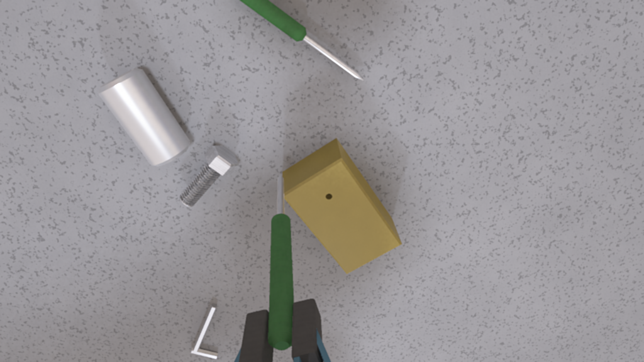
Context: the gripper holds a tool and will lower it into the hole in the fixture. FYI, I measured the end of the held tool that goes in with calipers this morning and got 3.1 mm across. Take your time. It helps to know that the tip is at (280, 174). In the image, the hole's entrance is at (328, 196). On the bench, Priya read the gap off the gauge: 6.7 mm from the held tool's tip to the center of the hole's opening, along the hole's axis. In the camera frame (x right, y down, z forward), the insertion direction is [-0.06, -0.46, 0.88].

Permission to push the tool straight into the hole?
No. Tilt the tool's tail end 3° closer to the camera, pivoting on its tip. Move the tool 0.0239 m right and 0.0178 m farther from the camera. Then slide it straight in.

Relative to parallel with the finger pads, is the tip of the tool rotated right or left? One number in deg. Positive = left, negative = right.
2

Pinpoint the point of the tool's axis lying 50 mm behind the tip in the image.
(281, 238)

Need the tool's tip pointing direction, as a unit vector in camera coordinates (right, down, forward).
[-0.09, -0.50, 0.86]

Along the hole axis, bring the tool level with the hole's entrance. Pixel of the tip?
(280, 168)
